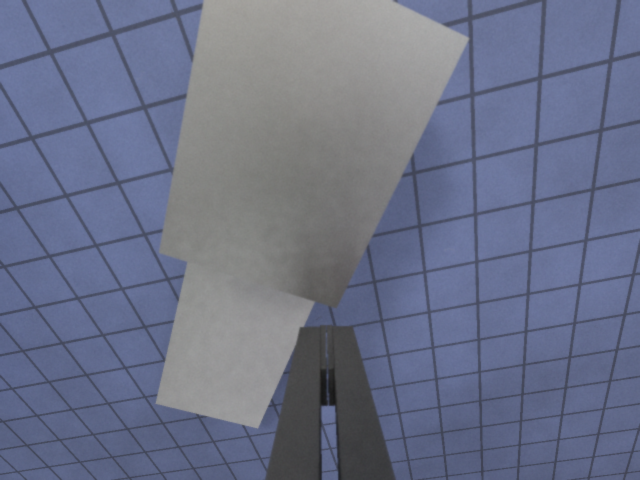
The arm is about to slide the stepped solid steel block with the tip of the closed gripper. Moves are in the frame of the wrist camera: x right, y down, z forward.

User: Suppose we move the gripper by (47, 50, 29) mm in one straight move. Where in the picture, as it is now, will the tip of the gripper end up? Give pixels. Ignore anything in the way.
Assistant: (434, 437)

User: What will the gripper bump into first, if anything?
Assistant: Nothing

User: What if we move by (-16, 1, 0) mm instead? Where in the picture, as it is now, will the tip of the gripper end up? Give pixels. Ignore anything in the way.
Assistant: (277, 344)

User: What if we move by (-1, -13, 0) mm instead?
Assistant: (324, 303)

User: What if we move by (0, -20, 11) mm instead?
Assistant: (326, 278)

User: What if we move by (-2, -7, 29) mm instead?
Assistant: (321, 302)
